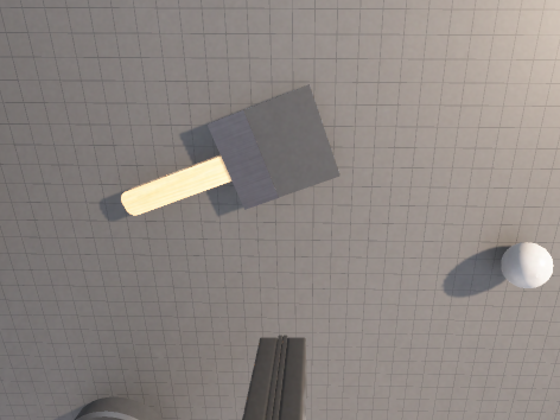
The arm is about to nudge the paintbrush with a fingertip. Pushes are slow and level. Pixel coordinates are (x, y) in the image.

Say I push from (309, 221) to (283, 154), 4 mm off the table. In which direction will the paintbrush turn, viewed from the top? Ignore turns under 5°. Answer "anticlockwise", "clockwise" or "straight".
anticlockwise

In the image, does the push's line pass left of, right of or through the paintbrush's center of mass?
Right of it

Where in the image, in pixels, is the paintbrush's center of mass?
(243, 161)

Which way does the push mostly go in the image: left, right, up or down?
up
